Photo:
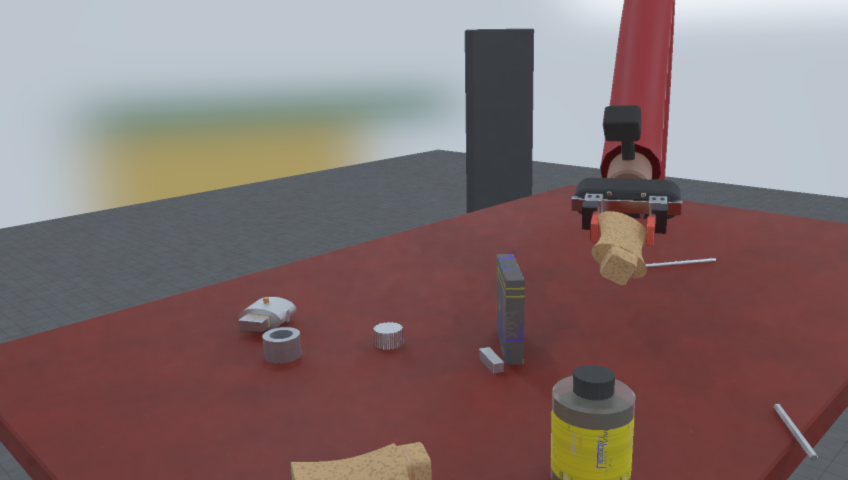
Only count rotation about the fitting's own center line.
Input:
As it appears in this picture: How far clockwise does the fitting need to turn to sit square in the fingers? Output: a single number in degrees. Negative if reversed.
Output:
-26
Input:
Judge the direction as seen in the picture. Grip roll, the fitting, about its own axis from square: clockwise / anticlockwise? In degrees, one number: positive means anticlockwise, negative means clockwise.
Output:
-26
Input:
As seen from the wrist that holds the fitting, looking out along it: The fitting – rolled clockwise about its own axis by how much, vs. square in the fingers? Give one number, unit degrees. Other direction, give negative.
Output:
-26
